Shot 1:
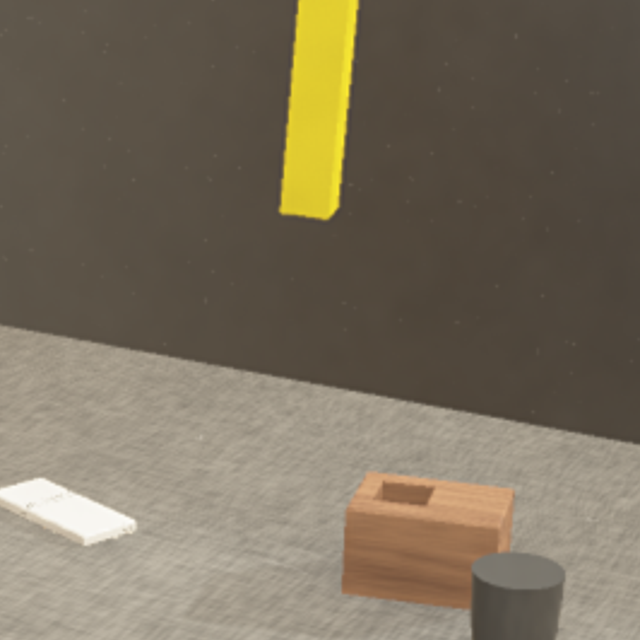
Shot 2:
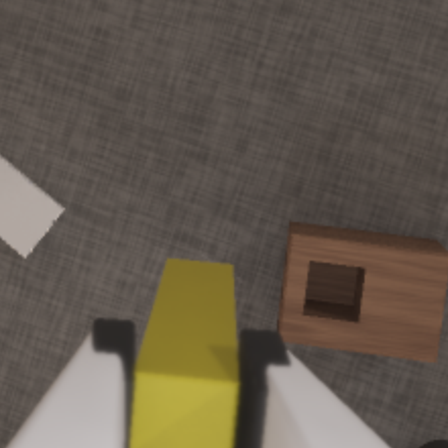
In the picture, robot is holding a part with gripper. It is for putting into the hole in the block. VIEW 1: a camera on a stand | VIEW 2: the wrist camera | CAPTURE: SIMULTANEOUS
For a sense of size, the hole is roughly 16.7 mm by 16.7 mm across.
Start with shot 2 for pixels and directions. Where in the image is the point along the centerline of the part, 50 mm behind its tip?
[190, 353]
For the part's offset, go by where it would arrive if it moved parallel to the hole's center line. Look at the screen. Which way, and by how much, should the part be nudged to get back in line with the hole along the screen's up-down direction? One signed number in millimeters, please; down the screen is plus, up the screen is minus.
+15.7 mm
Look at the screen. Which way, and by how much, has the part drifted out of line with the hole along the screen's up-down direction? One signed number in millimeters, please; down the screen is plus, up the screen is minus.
-15.7 mm
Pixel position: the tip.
[197, 293]
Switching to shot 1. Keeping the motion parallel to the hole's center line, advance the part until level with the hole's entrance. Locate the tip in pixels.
[298, 466]
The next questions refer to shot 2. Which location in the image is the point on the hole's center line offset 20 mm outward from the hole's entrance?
[337, 306]
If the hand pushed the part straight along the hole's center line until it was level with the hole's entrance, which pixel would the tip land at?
[217, 237]
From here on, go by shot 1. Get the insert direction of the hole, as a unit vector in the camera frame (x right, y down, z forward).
[-0.06, 0.93, 0.35]
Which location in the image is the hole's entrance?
[404, 493]
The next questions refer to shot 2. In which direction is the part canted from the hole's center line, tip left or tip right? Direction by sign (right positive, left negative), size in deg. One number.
-3
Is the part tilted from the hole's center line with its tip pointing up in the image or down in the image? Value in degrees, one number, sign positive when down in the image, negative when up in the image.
0
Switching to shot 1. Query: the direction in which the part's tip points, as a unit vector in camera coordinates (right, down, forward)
[-0.11, 0.93, 0.36]
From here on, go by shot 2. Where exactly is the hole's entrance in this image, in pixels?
[334, 291]
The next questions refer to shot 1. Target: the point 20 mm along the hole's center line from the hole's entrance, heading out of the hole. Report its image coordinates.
[408, 432]
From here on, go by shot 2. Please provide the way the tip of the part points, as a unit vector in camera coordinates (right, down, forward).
[0.07, -0.08, 0.99]
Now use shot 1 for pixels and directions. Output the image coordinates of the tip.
[309, 211]
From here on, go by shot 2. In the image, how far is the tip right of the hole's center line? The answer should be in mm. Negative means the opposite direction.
-34.8
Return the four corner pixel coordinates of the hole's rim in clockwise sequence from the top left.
[309, 260], [365, 267], [358, 322], [302, 315]
